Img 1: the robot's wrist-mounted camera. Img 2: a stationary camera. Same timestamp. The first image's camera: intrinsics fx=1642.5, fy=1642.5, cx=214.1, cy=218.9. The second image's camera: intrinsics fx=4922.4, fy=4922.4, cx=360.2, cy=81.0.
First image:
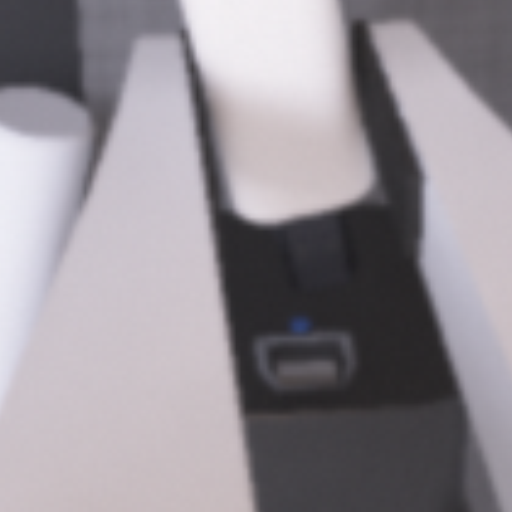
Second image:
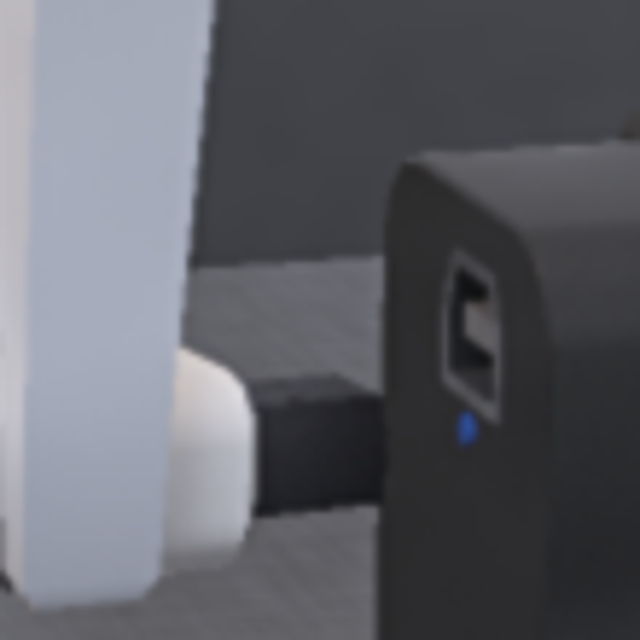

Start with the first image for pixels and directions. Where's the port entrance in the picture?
(306, 362)

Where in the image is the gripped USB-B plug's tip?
(321, 270)

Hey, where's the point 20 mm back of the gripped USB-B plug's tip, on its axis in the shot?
(287, 119)

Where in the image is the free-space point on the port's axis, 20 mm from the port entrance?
(306, 205)

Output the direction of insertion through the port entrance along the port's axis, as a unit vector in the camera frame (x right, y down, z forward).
[0.03, 0.85, 0.52]

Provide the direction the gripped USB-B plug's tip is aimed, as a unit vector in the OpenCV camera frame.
[0.22, 0.80, 0.55]

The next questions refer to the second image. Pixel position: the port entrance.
(472, 332)

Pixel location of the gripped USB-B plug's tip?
(357, 435)

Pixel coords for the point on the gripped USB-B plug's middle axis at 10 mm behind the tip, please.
(227, 449)

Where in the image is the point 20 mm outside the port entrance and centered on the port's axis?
(185, 354)

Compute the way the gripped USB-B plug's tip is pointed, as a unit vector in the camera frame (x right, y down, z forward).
[0.86, -0.05, 0.51]

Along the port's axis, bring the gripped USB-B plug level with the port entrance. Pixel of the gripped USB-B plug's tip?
(455, 427)

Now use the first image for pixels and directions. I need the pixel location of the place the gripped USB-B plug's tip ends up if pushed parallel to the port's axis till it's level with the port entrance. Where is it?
(321, 322)

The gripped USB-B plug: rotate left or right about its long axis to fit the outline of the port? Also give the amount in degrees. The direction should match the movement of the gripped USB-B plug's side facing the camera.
1 degree left

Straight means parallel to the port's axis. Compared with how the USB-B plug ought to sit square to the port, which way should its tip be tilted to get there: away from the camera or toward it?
Toward it

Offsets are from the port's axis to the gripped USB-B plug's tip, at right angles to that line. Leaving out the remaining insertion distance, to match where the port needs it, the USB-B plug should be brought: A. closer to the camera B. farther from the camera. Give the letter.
A

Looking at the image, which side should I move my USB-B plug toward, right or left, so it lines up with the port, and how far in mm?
Left, 1.7 mm

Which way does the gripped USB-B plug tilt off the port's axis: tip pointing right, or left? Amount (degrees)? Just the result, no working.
11 degrees right

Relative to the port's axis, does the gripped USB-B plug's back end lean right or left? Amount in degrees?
11 degrees left
